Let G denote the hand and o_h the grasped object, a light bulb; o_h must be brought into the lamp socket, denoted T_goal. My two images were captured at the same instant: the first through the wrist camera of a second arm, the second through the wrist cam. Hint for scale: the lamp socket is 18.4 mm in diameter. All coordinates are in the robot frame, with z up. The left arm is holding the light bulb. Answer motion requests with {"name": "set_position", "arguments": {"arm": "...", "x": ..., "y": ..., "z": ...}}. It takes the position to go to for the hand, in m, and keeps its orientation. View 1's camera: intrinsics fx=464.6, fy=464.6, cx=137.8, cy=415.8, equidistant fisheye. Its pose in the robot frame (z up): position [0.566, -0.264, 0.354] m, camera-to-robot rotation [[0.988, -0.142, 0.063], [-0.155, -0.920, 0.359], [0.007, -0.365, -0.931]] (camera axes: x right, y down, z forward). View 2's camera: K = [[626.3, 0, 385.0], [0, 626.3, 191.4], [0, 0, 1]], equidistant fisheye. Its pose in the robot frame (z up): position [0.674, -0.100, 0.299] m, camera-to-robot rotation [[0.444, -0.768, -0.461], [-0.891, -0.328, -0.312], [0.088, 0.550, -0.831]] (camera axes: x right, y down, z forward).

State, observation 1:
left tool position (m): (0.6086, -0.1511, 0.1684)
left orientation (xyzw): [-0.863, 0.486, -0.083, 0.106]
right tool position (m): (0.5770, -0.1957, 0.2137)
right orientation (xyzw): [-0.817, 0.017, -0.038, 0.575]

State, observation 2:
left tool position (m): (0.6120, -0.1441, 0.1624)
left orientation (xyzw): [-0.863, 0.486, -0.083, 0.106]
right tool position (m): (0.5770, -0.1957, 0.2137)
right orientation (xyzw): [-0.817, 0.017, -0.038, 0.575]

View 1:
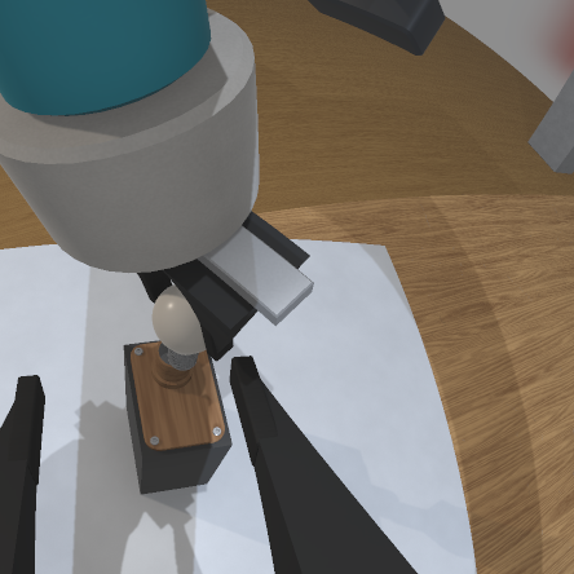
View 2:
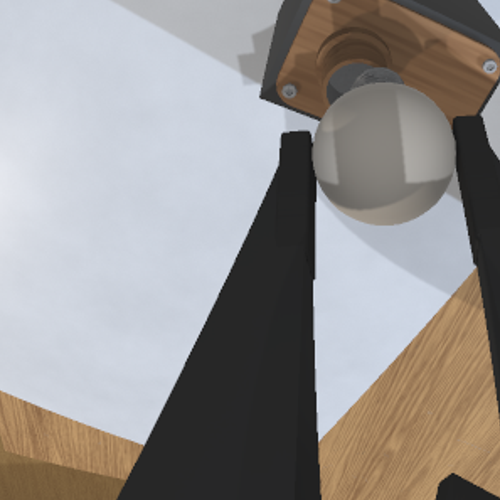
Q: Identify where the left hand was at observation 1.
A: (0.6086, -0.1511, 0.1684)
